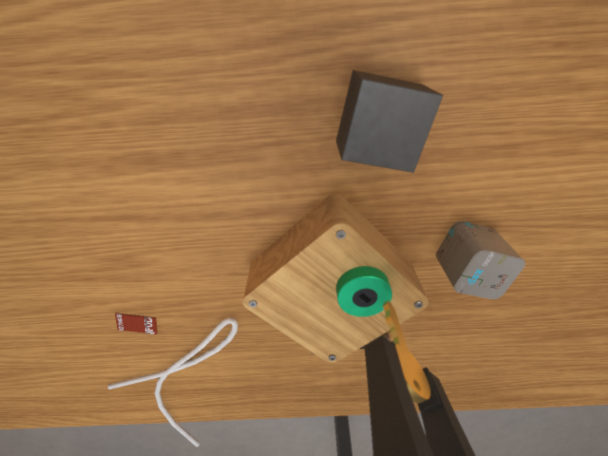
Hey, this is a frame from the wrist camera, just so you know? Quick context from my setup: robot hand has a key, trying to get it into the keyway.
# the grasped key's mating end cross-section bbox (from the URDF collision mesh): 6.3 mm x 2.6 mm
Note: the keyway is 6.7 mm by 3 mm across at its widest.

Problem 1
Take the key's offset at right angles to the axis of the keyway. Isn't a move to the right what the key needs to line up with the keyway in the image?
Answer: No

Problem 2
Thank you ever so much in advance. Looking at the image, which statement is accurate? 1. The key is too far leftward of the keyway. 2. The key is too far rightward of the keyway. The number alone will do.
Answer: 2

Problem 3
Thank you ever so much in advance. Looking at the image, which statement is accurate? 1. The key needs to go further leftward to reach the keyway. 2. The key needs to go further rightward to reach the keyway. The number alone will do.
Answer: 1

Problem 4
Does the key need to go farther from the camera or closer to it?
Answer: Farther from the camera, by 3.8 mm.

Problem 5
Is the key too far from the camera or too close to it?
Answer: Too close to the camera, by 3.8 mm.

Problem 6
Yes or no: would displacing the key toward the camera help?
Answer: No
